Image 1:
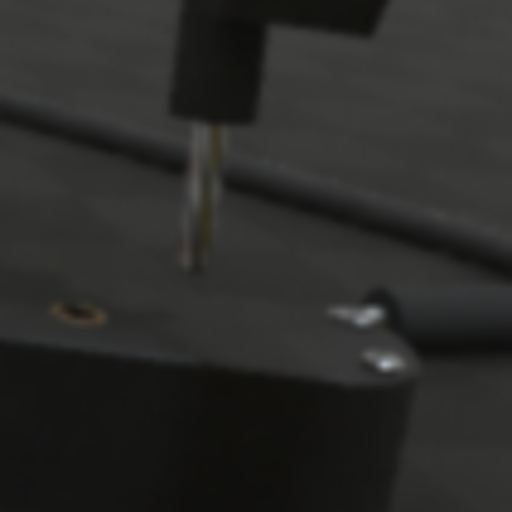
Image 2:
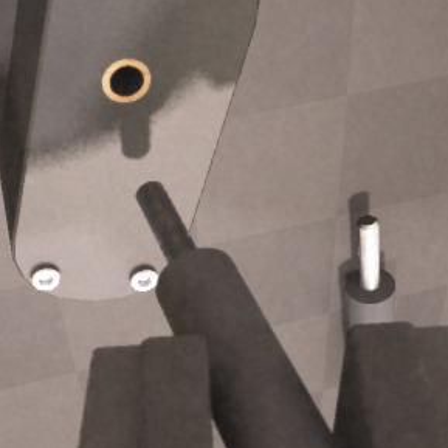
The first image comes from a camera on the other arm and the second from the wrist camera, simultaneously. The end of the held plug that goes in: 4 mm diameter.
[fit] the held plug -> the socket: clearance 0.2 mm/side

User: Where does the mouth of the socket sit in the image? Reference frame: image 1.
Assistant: [78, 313]

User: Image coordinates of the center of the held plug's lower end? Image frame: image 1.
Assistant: [192, 269]

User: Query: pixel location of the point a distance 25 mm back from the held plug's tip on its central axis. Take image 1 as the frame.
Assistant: [219, 56]

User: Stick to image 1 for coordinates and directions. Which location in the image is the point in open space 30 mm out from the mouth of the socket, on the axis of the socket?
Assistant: [119, 61]

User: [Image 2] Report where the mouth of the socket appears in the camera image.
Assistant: [126, 81]

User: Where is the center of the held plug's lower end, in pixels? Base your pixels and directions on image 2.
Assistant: [149, 190]

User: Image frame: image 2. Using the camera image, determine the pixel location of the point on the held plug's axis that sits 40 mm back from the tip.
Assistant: [270, 425]

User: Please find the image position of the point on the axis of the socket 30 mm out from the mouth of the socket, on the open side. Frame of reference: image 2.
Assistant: [185, 237]

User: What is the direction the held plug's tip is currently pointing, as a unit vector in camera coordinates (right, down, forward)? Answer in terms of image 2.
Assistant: [-0.33, -0.64, 0.69]

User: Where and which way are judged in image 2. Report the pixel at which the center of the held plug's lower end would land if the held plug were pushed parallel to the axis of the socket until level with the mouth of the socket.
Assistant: [140, 165]

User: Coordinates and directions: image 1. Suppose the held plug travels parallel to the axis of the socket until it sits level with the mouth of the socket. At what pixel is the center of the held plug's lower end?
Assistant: [184, 315]

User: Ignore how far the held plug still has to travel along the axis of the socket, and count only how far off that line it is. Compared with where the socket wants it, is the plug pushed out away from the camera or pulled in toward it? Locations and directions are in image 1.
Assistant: Pushed out

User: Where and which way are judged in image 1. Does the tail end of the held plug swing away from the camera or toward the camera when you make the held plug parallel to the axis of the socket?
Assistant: toward

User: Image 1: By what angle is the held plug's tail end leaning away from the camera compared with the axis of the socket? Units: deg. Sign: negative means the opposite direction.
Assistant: 4

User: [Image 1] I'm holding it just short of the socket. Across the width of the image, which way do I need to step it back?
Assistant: To the left.

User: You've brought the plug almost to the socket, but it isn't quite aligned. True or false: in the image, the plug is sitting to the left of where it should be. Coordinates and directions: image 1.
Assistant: False
